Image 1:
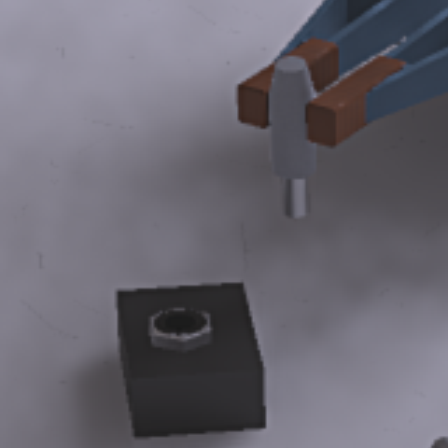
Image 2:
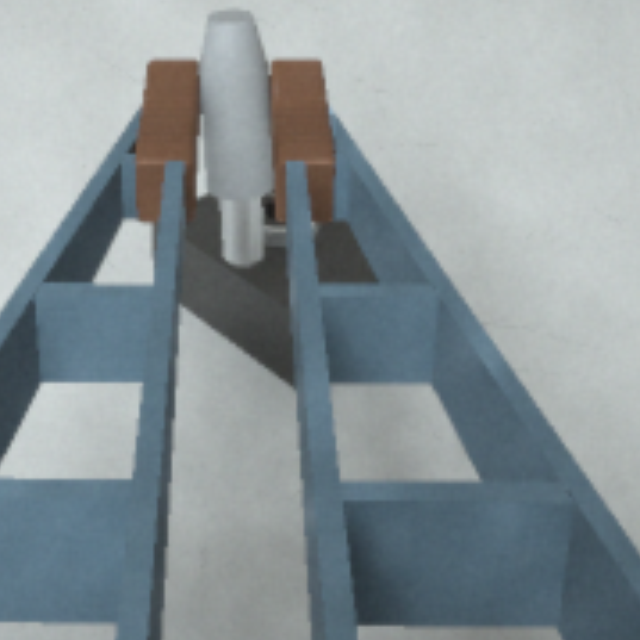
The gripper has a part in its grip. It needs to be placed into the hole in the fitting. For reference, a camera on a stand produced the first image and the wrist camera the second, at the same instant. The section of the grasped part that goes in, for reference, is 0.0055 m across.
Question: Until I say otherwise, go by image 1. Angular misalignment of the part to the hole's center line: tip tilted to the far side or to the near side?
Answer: far side
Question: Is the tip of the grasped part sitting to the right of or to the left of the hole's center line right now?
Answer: right
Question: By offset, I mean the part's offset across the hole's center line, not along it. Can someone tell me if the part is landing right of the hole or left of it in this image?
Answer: It's landing right of it.
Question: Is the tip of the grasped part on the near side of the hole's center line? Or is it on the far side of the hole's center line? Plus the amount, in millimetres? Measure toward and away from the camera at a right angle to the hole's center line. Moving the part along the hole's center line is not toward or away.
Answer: 22.9 mm to the far side
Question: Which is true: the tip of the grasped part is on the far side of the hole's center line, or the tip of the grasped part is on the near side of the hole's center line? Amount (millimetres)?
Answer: 22.9 mm to the far side
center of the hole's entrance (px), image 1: (180, 322)
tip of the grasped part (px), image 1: (295, 213)
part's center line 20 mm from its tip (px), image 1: (292, 128)
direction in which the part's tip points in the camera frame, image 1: [-0.04, 0.78, 0.62]
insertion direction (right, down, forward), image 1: [-0.04, 0.84, 0.53]
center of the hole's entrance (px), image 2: (282, 210)
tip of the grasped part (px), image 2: (244, 260)
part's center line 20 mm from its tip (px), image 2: (236, 122)
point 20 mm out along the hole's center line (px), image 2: (283, 98)
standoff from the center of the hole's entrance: 11.7 mm
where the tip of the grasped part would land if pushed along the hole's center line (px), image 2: (244, 331)
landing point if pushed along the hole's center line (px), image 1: (296, 265)
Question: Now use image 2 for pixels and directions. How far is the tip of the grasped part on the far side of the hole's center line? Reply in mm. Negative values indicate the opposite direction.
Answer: -32.2
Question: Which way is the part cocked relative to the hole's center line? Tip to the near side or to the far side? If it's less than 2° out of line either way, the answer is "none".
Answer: near side
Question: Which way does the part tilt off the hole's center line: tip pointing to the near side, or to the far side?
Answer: near side
